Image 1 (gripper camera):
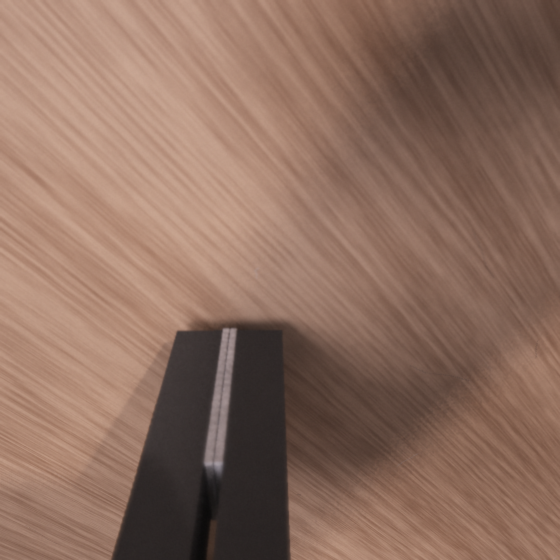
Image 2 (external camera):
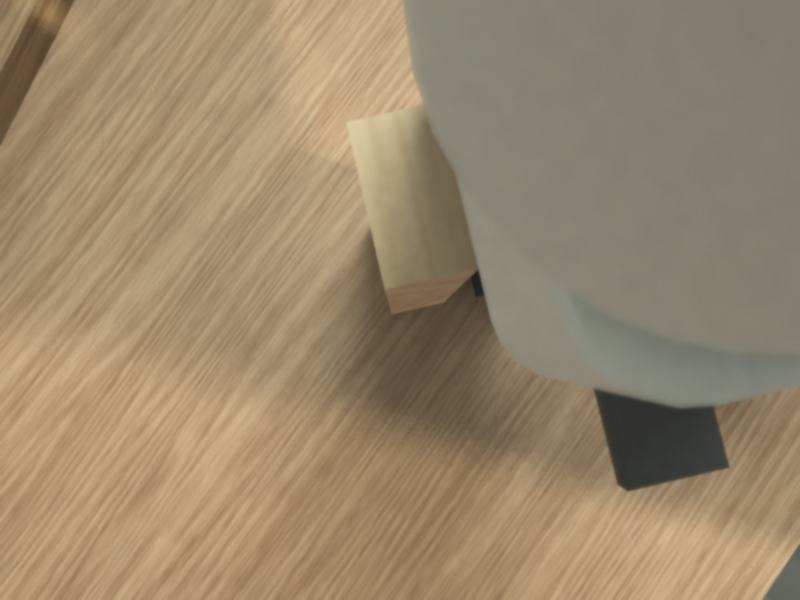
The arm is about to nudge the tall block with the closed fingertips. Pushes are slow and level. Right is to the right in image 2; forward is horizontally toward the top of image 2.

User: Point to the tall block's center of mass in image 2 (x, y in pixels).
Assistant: (408, 238)
